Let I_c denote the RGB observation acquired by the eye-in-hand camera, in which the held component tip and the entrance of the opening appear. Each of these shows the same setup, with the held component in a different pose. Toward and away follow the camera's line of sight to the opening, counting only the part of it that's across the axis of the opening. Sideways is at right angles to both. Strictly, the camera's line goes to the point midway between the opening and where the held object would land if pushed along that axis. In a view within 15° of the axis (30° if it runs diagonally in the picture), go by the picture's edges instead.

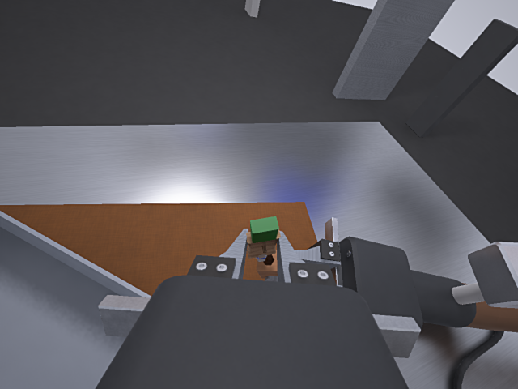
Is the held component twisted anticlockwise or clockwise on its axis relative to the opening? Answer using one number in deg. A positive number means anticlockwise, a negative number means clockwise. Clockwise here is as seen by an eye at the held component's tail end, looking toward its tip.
15
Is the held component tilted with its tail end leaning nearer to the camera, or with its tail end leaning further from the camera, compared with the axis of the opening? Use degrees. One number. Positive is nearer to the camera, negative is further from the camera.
7
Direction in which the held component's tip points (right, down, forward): [-0.04, 0.51, 0.86]

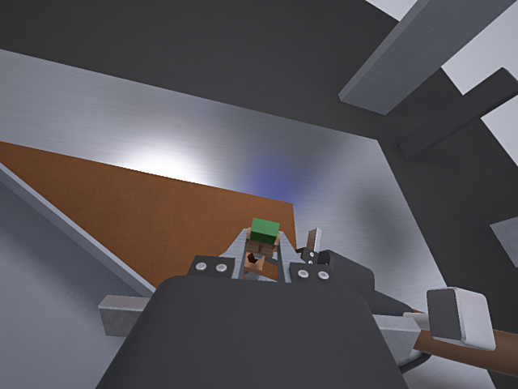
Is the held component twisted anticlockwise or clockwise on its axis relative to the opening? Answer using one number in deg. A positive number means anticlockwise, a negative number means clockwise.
1
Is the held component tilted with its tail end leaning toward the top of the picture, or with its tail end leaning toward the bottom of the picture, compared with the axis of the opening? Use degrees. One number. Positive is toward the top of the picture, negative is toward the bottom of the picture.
-2
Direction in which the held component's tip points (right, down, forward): [-0.07, 0.47, 0.88]

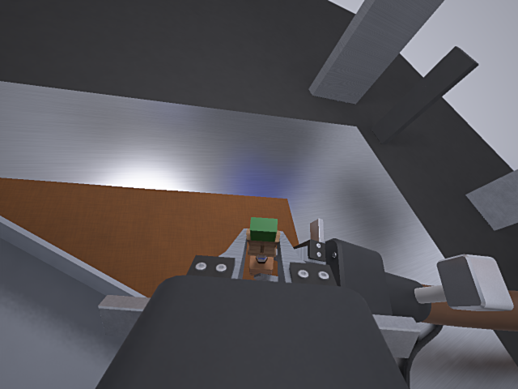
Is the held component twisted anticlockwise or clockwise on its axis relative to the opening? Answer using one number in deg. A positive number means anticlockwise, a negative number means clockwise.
0
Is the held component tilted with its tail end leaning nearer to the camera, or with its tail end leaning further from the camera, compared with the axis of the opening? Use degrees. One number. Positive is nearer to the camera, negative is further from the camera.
0
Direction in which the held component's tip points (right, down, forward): [-0.02, 0.52, 0.86]

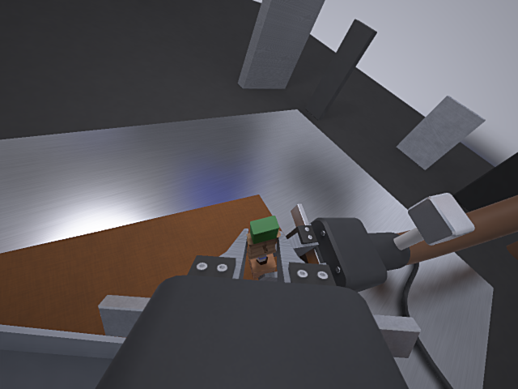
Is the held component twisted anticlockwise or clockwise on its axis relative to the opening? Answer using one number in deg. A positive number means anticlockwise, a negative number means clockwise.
1
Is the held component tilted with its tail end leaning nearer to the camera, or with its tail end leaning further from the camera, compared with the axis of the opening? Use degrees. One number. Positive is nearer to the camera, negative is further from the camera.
0
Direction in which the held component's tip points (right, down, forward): [-0.04, 0.51, 0.86]

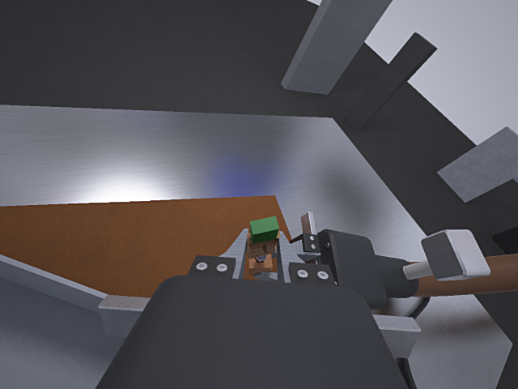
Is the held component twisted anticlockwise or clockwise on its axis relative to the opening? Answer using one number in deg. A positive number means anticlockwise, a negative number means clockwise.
11
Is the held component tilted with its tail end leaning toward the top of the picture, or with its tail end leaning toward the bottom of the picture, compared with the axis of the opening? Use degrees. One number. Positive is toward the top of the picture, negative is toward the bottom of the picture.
0
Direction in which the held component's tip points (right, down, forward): [-0.04, 0.51, 0.86]

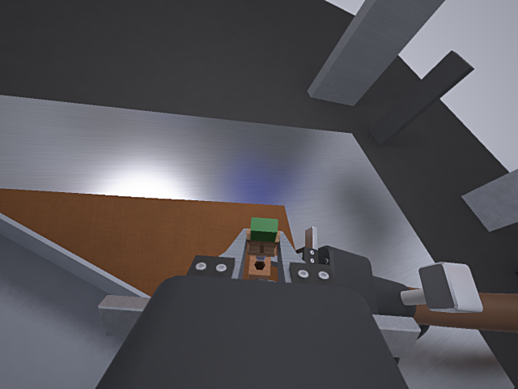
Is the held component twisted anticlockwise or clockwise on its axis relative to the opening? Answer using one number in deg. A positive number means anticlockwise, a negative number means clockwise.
0
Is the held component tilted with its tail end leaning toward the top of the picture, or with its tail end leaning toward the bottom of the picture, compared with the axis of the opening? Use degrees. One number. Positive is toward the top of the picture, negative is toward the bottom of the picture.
0
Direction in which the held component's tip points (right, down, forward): [-0.04, 0.51, 0.86]

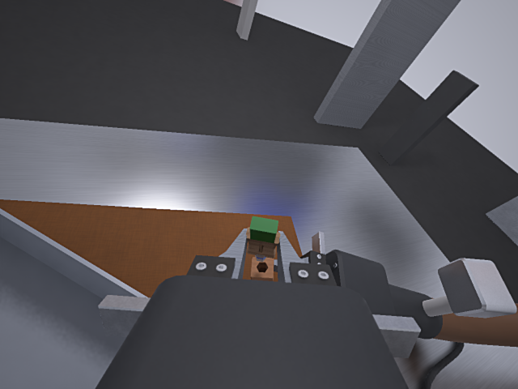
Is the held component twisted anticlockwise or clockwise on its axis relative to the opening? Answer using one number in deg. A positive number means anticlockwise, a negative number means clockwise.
-6
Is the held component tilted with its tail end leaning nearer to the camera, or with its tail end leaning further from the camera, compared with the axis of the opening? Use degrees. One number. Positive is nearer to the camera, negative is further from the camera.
7
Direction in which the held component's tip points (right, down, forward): [-0.04, 0.51, 0.86]

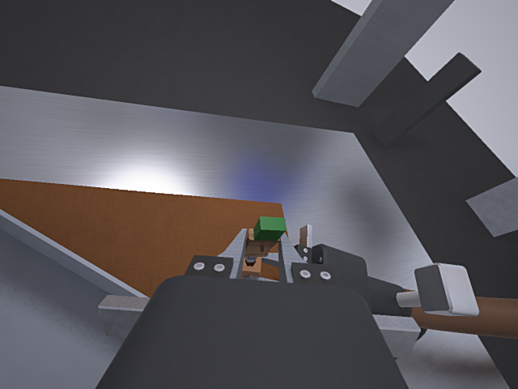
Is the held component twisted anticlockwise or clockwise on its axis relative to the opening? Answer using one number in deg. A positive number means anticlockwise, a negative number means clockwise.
9
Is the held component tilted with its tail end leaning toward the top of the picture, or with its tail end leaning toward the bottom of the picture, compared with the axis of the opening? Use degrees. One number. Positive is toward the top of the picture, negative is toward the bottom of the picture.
2
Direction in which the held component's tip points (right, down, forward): [-0.25, 0.52, 0.81]
